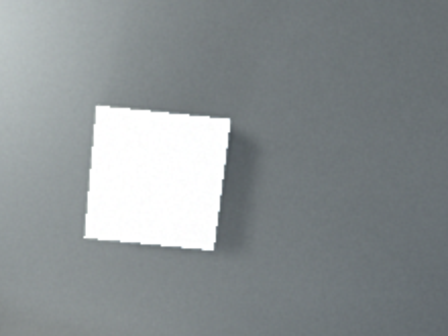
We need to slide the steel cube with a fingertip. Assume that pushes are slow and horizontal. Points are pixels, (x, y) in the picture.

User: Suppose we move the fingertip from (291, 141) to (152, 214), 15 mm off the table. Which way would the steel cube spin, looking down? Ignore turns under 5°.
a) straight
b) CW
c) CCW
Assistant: b
